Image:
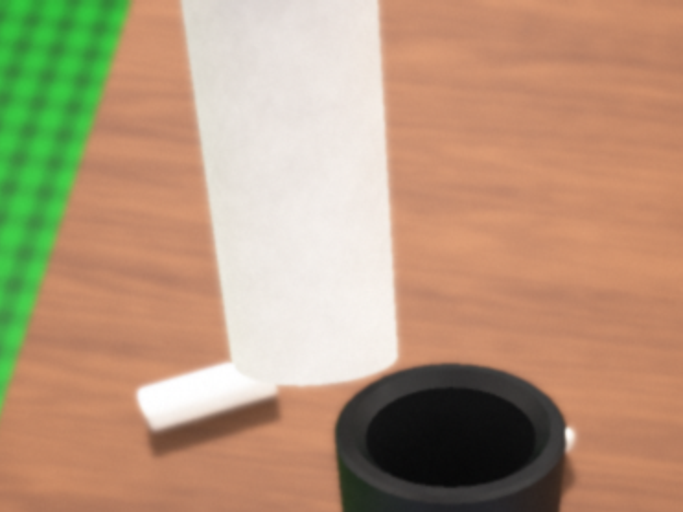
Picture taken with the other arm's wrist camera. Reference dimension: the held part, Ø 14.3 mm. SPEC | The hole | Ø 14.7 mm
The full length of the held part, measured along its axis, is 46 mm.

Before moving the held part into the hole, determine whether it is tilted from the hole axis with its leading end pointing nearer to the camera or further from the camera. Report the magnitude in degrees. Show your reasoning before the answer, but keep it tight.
If it were straight, the held part would be seen about 58° from end-on
It's seen about 73° from end-on
Its rear end leans 73 - 58 = 15° further from the camera, so its leading end points nearer to the camera
Answer: Nearer, 15°
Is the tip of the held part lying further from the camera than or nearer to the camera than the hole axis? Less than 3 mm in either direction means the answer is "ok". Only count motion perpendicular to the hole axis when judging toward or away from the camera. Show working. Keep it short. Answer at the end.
Leading end at (315, 358), hole at (450, 424)
Gap along the axis ≈ 2.9 mm
Pushed straight in, it lands at (318, 386)
Its miss has a component of 44.0 px further from the camera
Scale that way ≈ 6.58 px/mm
Offset = 44.0 / 6.58 = 6.7 mm
Answer: Further
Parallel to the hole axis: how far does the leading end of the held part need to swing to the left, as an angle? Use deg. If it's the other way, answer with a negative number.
0
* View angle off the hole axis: 54°
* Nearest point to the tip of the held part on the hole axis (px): (450, 395)
